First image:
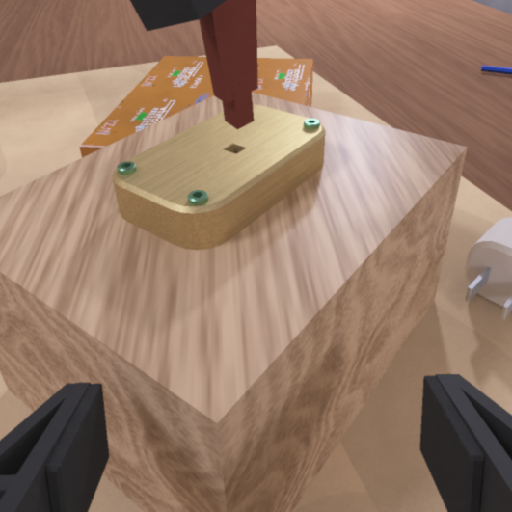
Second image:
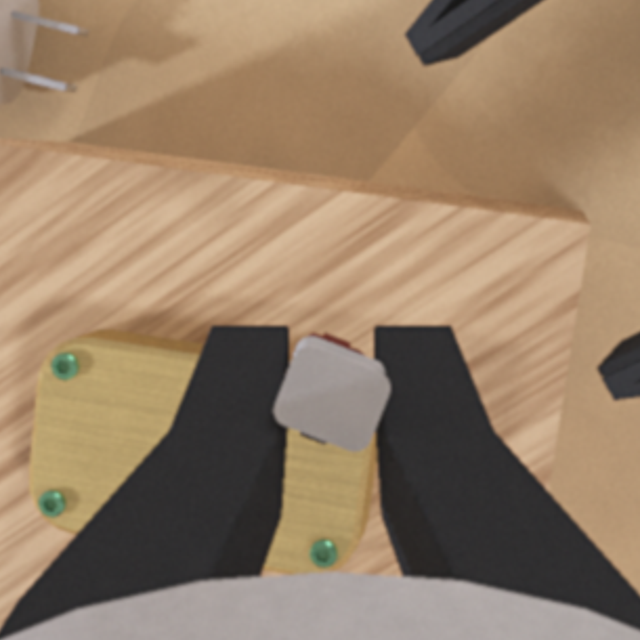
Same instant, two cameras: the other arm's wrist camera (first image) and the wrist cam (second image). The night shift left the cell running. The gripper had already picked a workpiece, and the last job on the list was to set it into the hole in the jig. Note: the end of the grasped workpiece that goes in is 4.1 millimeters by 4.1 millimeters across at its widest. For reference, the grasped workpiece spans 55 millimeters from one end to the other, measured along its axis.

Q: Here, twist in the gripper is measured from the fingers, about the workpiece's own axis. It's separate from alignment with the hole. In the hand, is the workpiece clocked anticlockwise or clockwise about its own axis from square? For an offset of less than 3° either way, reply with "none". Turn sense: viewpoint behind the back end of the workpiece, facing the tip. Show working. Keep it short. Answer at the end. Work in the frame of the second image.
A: Across its tip, its midline runs from x=319, y=344 to x=344, y=354
Square in the fingers, that would run from x=318, y=349 to x=345, y=349
So it's rolled about 21° clockwise
Answer: clockwise

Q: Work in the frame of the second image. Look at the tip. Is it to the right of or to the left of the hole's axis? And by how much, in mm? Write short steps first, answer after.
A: Tip at x=331, y=349, hole at x=191, y=442
Gap along the axis ≈ 23.8 mm
Pushed straight in, it lands at x=357, y=328
Its miss has a component of 166.9 px to the right
Scale that way ≈ 5.73 px/mm
Offset = 166.9 / 5.73 = 29.1 mm
Answer: right, 29.1 mm

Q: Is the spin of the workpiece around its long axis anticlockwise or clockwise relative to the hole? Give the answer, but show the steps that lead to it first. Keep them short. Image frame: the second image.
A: Across its tip, its midline runs from x=319, y=344 to x=344, y=354
Matched to the hole, that would run from x=318, y=347 to x=345, y=351
So it's rolled about 14° clockwise
Answer: clockwise

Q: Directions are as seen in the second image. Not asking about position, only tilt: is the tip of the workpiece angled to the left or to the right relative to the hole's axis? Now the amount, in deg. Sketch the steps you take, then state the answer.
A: Tip at x=331, y=349
50 mm back along its center line: x=332, y=392
If it were straight, that would be at x=249, y=417
The difference has a component of 81.0 px to the right
At about 9.05 px/mm, that's 81.0 / 9.05 = 9.0 mm
Its back end leans asin(9.0 / 50) = 10° that way, so its tip points to the left
Answer: left, 10°

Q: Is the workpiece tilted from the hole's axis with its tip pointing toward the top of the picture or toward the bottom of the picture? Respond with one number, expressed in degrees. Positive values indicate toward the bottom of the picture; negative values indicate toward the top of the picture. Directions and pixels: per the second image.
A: 3

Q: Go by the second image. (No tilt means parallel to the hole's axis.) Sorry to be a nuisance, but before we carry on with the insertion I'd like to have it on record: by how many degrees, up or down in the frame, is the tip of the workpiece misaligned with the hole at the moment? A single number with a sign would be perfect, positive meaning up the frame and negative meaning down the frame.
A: -3°

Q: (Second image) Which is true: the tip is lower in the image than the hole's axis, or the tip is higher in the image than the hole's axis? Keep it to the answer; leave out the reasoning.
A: higher
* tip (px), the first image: x=239, y=121
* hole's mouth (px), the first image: x=235, y=148
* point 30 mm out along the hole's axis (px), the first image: x=229, y=38
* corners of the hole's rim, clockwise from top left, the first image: x=223, y=149, x=233, y=142, x=246, y=147, x=236, y=153
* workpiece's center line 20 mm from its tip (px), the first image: x=228, y=23
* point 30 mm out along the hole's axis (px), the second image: x=133, y=486
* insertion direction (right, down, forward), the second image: [0.18, -0.13, 0.98]
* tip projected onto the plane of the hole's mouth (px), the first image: x=244, y=221

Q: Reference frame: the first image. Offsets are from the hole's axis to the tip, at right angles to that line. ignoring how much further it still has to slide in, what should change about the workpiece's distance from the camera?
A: make it farther
